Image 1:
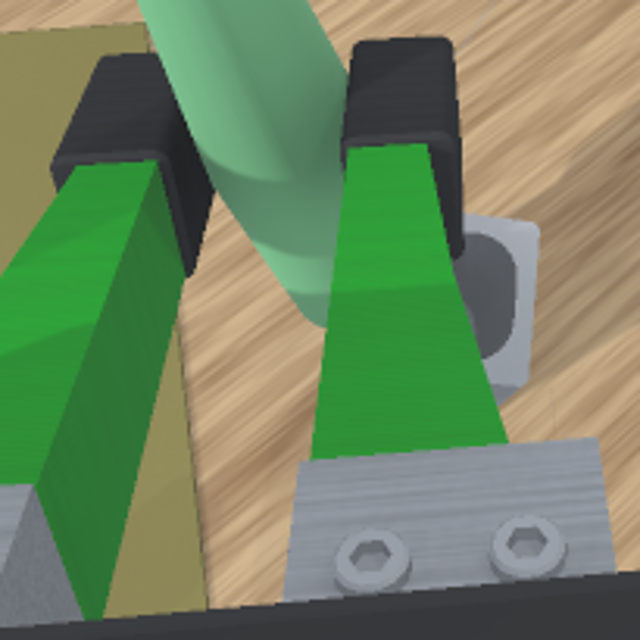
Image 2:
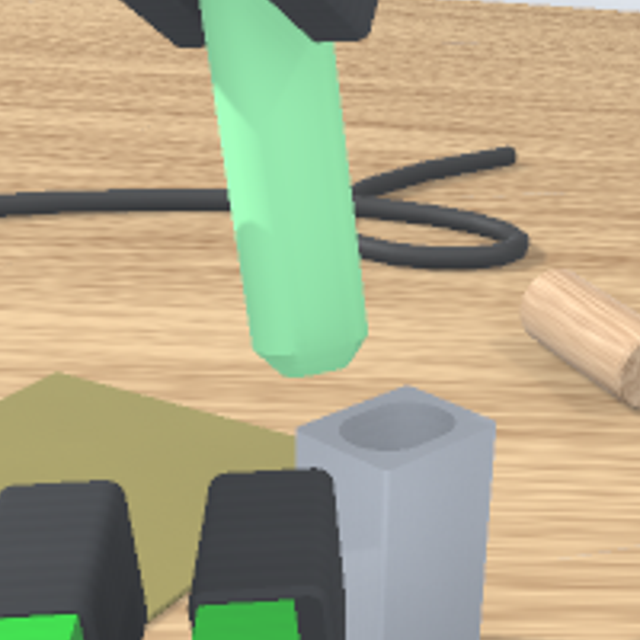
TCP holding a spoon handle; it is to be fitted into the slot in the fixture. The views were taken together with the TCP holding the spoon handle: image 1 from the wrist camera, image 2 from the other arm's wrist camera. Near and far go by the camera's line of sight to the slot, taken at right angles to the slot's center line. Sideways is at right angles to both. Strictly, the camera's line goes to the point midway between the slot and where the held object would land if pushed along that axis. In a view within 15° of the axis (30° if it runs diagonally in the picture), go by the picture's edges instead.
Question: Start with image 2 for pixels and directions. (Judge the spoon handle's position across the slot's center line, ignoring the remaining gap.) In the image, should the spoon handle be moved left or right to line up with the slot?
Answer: Right
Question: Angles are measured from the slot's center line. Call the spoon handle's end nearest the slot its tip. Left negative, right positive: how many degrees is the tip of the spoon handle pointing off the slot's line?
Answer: 8°
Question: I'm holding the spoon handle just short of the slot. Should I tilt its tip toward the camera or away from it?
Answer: Away from the camera.
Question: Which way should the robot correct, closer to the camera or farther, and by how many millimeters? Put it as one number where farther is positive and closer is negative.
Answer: -11.1 mm
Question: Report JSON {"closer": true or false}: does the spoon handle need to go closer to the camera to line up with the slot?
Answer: {"closer": true}
